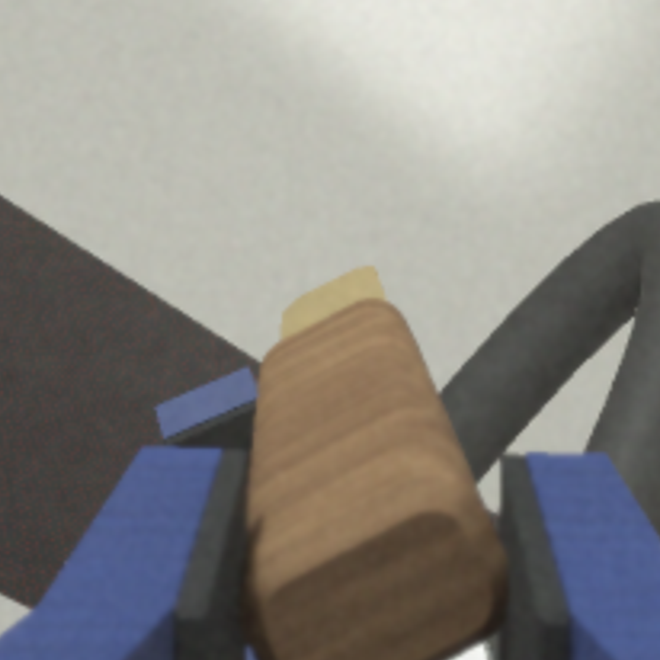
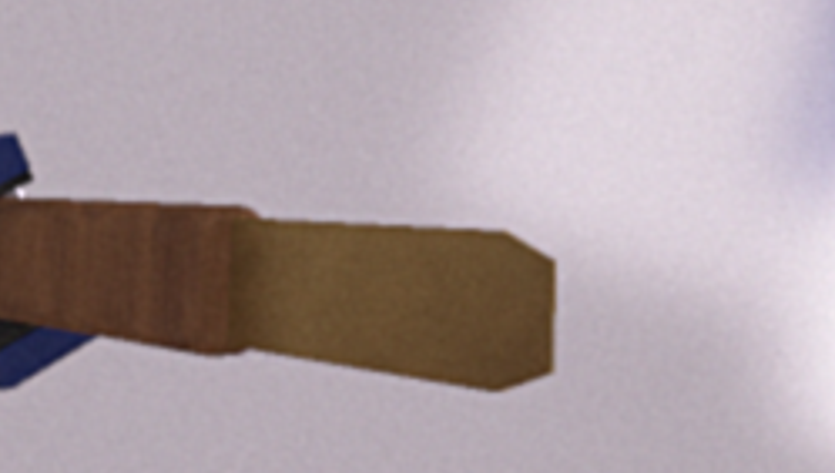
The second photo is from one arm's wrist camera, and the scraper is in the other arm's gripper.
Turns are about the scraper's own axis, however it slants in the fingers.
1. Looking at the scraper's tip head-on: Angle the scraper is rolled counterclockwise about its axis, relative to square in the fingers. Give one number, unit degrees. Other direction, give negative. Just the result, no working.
-27
